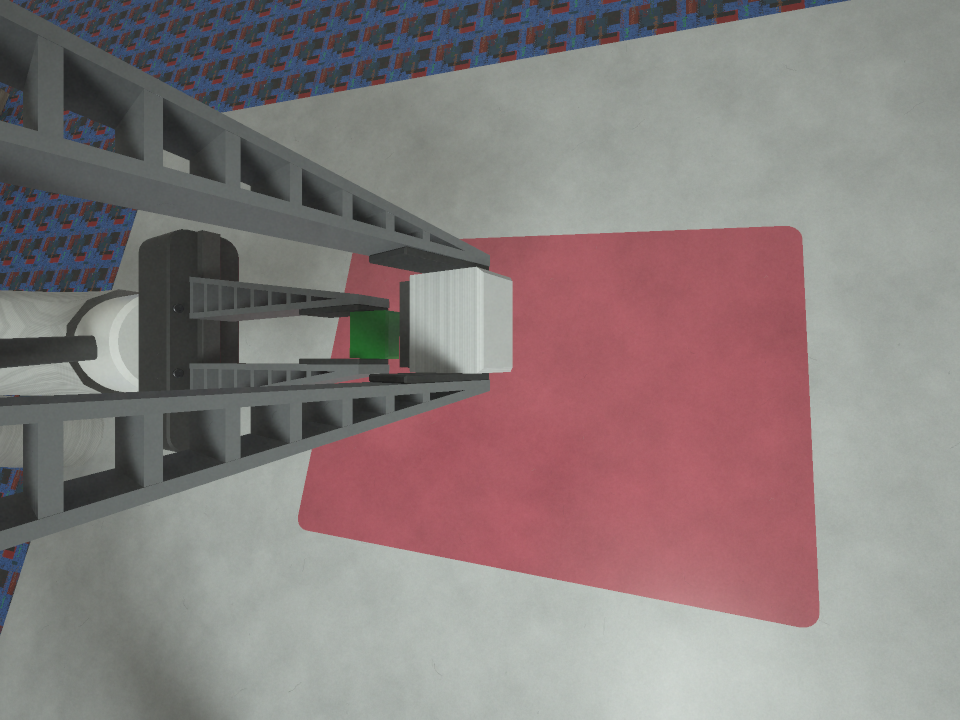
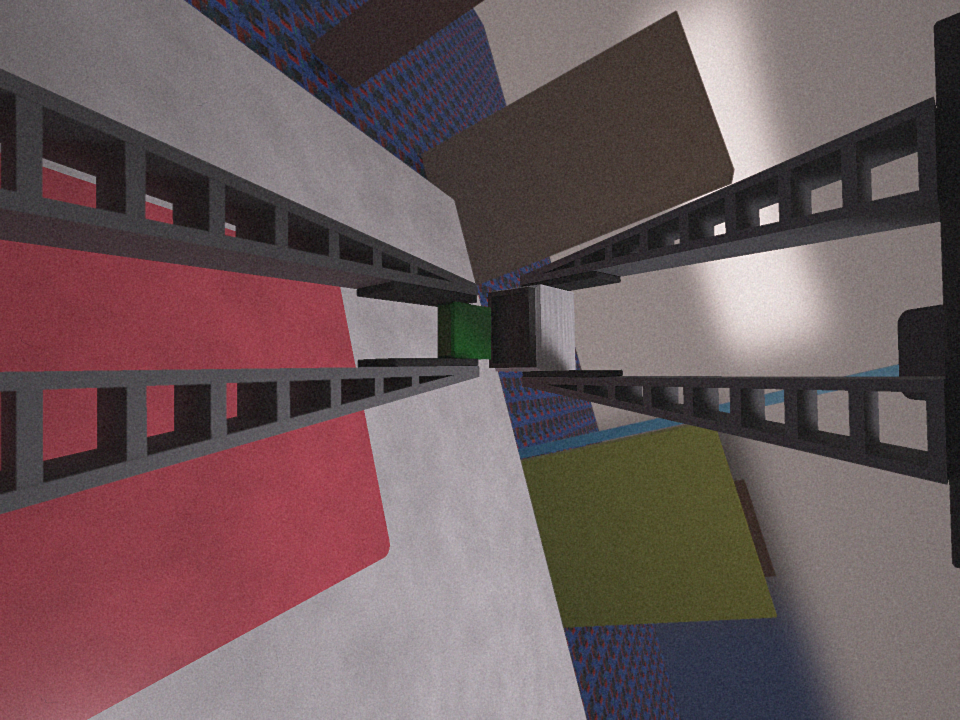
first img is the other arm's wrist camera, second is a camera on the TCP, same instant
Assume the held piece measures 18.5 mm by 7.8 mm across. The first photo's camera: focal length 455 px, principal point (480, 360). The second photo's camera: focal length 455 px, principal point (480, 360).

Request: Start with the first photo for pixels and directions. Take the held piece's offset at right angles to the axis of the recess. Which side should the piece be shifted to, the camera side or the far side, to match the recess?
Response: The camera side, 1 mm.
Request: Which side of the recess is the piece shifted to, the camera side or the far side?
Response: The far side, 1 mm.
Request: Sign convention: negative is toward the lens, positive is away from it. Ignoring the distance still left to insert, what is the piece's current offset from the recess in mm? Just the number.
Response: 1
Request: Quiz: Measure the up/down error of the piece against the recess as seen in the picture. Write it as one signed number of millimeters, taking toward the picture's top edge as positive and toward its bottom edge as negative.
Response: -3 mm
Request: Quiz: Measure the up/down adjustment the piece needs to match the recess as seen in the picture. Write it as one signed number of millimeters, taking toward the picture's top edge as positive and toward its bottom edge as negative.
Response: +3 mm
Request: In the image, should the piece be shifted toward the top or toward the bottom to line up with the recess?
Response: Toward the top
